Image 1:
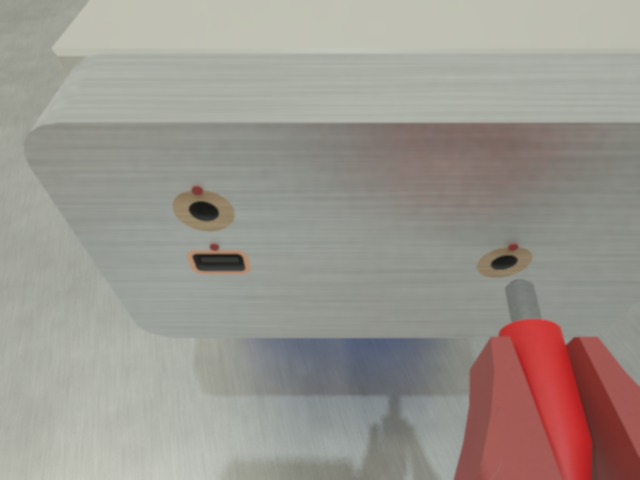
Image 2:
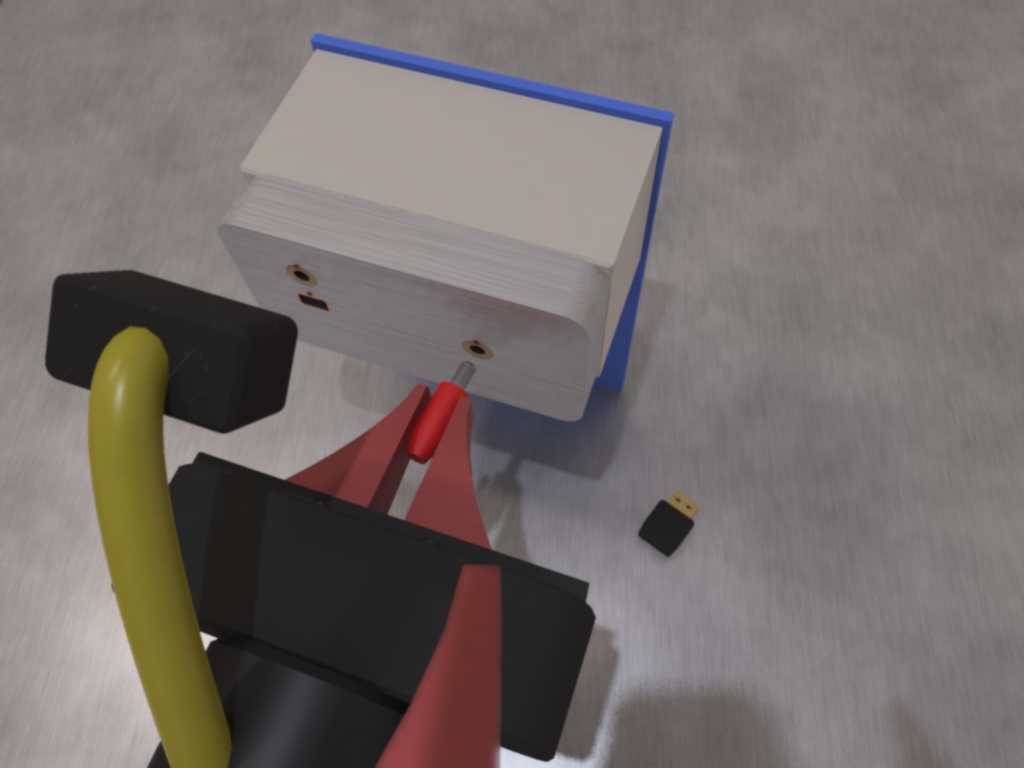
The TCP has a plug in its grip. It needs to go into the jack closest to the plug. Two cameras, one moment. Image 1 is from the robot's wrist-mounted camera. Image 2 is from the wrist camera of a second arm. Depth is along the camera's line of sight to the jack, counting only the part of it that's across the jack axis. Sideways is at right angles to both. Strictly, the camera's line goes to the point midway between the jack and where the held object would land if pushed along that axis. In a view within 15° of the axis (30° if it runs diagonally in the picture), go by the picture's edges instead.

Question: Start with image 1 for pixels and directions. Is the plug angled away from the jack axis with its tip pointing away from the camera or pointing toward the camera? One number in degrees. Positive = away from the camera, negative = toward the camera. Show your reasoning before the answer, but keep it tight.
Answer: If it were straight, the plug would be seen about 60° from end-on
It's seen about 57° from end-on
Its tail end leans 60 - 57 = 3° toward the camera, so its tip points away from the camera
So: 3
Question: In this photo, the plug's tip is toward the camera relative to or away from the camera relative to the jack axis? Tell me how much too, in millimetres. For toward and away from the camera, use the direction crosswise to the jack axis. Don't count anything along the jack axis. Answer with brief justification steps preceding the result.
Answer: Image 1: tip at [518, 284], jack at [504, 262]
Image 2: tip at [469, 364], jack at [477, 349]
Let g be the gap along the axis, d the offset away from image 1's camera, and s the offset to the right in image 1
s ≈ 1.3 mm
In image 1 it looks 5.1 mm out along the axis: 0.84 g + 0.55 d = 5.1
In image 2 it looks -0.5 mm across the axis (right is positive): 0.69 d + 0.73 s = -0.5
Solving: g = 7.4 mm, d = -2.1 mm
So: toward, 2.1 mm
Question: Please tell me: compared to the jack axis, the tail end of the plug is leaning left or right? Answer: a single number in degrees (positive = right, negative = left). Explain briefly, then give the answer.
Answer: Tip at [518, 284]
30 mm back along its center line: [552, 441]
If it were straight, that would be at [573, 442]
The difference has a component of 19.5 px left
At about 6.87 px/mm, that's 19.5 / 6.87 = 2.8 mm
Its tail end leans asin(2.8 / 30) = 5° that way, so its tip points right
So: -5
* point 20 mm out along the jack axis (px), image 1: [532, 347]
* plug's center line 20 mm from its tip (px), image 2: [441, 413]
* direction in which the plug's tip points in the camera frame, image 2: [0.43, -0.80, 0.41]
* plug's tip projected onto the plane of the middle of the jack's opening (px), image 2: [477, 346]
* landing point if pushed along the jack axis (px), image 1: [508, 255]
